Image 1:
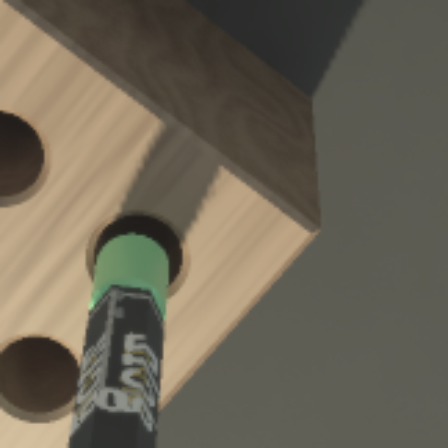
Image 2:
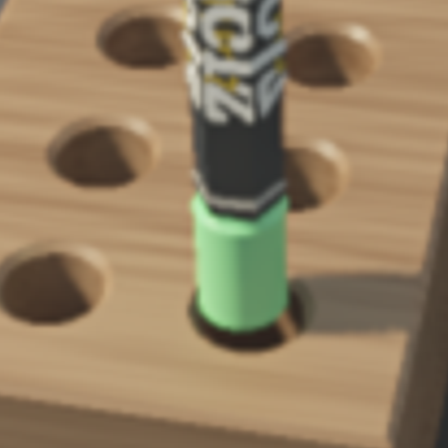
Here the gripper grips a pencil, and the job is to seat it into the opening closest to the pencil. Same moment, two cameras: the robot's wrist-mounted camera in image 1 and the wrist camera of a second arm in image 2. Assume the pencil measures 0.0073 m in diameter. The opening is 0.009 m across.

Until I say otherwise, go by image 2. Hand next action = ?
It's lined up and straight, so guide it straight in.
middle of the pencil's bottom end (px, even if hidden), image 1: (133, 263)
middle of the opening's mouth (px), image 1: (138, 259)
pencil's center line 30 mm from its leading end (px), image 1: (117, 404)
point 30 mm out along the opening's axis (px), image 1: (118, 397)
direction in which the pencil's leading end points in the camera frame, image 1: [-0.01, -0.46, 0.89]
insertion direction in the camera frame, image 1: [0.00, -0.45, 0.89]
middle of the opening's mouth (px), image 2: (251, 308)
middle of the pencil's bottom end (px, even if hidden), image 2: (244, 305)
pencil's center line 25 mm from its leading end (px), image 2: (235, 65)
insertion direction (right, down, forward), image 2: [0.05, 0.68, 0.73]
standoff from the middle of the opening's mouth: 0.2 mm
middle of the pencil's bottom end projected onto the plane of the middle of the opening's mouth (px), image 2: (244, 306)
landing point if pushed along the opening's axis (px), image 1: (133, 262)

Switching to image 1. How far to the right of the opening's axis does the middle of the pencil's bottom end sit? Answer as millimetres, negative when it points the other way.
-0.4

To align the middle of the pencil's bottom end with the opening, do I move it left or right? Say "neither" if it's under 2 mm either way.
neither
